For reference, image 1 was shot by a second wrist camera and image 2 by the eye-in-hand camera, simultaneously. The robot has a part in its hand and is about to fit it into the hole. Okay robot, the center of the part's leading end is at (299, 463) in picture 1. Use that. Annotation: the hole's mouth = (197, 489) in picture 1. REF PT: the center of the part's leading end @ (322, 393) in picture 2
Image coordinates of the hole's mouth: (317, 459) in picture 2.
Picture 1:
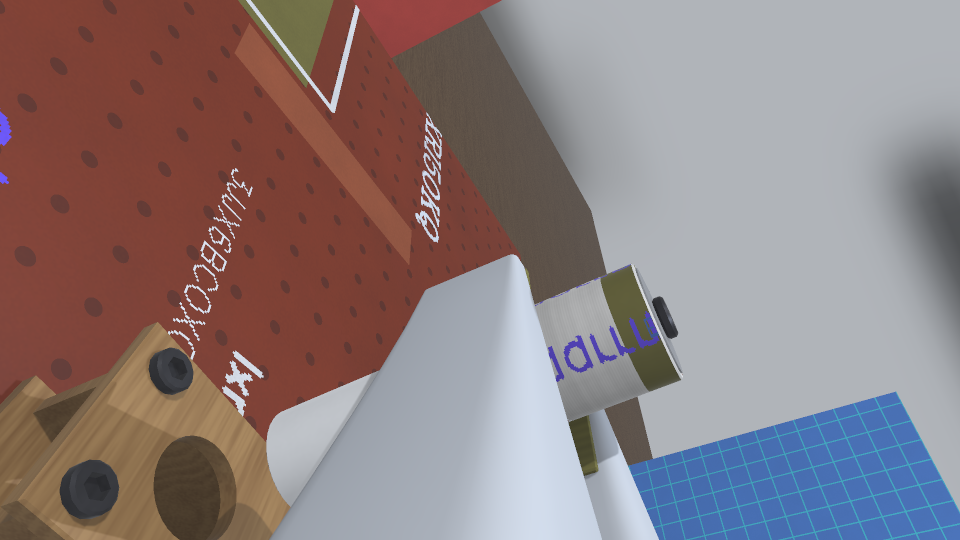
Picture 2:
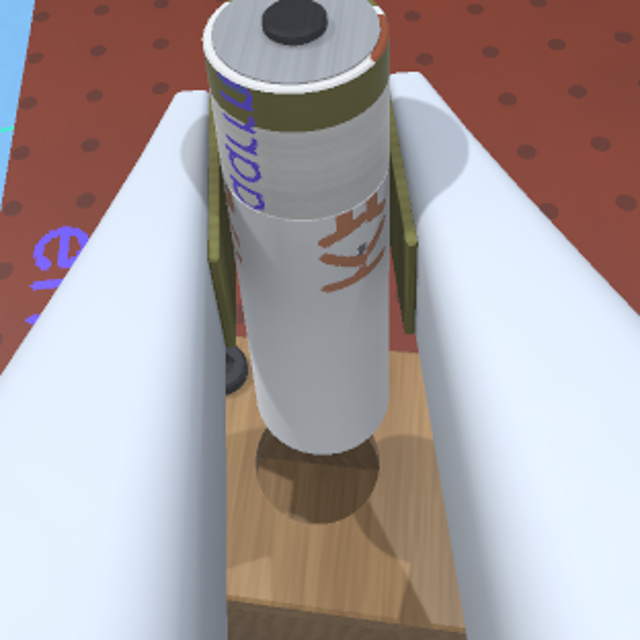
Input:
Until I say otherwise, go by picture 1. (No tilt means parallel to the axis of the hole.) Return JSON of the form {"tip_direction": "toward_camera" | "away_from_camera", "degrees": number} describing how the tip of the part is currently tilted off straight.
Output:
{"tip_direction": "toward_camera", "degrees": 3.3}

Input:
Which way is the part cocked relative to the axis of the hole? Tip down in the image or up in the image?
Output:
down

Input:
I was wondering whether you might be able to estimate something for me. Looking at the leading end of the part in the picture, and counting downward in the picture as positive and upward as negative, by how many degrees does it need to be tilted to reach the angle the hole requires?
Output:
-3.1°

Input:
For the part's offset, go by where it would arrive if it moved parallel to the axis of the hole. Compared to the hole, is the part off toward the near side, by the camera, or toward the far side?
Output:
Toward the far side, 1 mm.

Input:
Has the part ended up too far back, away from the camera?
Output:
Yes
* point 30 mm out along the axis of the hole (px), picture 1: (381, 428)
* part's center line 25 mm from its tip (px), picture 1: (467, 396)
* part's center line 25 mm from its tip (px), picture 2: (311, 243)
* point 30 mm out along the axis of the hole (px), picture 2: (302, 327)
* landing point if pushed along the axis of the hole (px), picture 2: (328, 459)
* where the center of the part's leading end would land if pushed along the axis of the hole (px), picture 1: (204, 494)
